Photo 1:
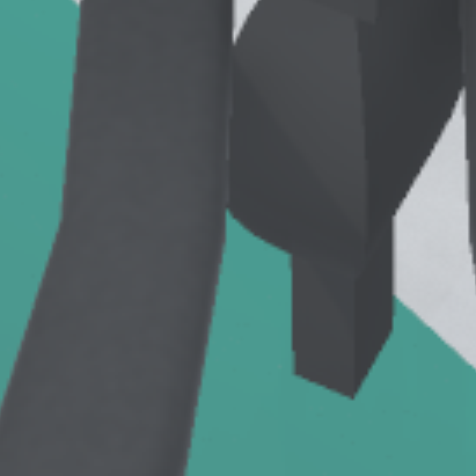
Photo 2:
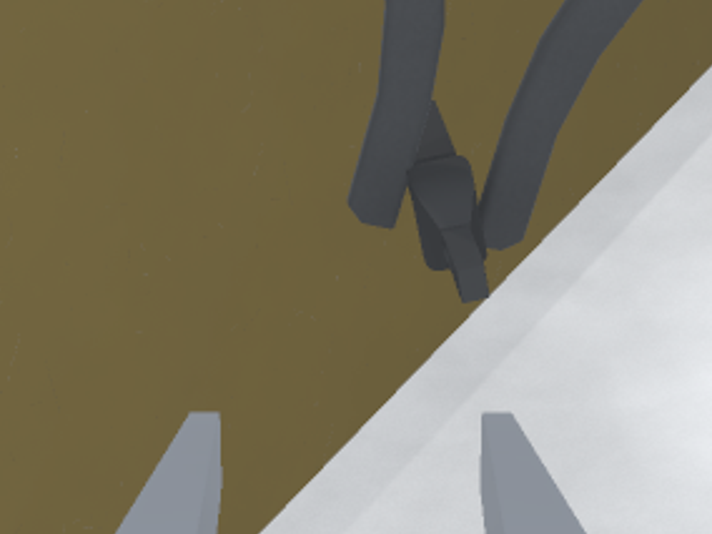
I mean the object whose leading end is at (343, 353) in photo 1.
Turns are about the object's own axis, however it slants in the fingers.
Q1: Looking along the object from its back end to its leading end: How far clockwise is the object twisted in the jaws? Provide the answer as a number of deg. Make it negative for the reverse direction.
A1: +26

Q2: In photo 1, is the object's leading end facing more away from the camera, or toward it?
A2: Away

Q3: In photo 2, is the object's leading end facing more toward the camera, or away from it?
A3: Toward
